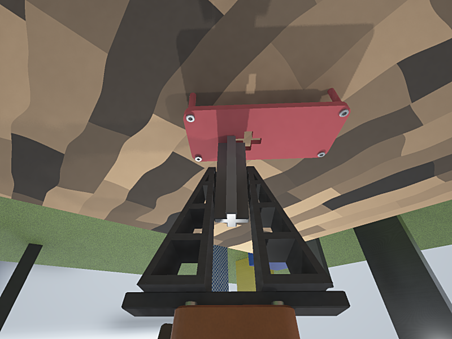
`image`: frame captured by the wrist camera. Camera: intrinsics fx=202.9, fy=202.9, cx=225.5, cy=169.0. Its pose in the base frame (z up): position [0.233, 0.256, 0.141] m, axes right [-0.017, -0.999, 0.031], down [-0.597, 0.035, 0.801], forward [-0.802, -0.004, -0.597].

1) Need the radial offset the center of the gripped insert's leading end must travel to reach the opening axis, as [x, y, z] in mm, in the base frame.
[2.7, -13.1, 0.0]
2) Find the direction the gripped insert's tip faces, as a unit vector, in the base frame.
[0.00, -0.05, -1.00]
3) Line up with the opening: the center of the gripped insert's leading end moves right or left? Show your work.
Tip at [231, 144], opening at [247, 141]
Gap along the axis ≈ 0.6 mm
Pushed straight in, it lands at [231, 144]
Its miss has a component of 16.4 px left
Scale that way ≈ 1.24 px/mm
Offset = 16.4 / 1.24 = 13.2 mm
Answer: right
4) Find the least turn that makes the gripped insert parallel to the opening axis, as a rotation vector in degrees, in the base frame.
[3, 0, 0]
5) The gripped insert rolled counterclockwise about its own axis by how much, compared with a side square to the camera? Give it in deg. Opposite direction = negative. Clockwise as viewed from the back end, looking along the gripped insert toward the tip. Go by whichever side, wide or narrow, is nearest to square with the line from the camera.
+1
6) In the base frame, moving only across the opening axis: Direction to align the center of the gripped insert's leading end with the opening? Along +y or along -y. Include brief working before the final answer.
Move right ≈ 13.3 mm, along [0.10, -0.99, 0.00]
Move to the far side ≈ -1.3 mm, along [-0.99, -0.10, 0.00]
y: 13.3 × -0.99 + -1.3 × -0.1 = -13.0 mm
Answer: -y
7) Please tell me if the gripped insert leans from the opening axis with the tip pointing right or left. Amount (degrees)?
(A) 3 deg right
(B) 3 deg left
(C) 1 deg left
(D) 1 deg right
A
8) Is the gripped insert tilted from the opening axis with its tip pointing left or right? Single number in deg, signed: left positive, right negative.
-3
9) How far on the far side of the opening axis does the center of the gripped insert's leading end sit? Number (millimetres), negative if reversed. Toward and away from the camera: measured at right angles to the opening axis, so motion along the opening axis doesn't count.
+1.3
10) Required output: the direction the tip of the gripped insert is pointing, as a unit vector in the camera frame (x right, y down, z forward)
[0.02, -0.80, 0.60]
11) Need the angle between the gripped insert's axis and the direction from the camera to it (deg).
46 deg
